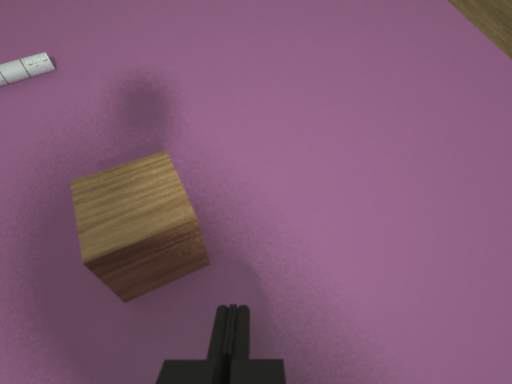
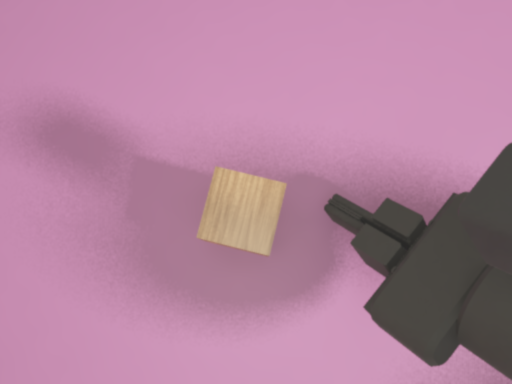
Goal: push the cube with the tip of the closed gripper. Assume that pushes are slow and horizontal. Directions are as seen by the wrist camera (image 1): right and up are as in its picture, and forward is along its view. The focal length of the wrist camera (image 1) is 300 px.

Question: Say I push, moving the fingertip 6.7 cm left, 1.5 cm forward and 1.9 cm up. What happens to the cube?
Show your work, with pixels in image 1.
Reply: The push goes from [233, 324] to [98, 270].
In image 1, it goes mostly left.
The center of mass is at [145, 226]. Projected to the push's height, it's at [152, 237].
The push's line passes below the center of mass.
Pushing left, below the center of mass, turns it clockwise.
Answer: It slides, and turns clockwise by about 35° (seen from above).

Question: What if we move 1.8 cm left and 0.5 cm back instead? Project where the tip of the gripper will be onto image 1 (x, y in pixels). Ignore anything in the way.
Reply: [189, 329]

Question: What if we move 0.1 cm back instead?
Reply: [233, 325]
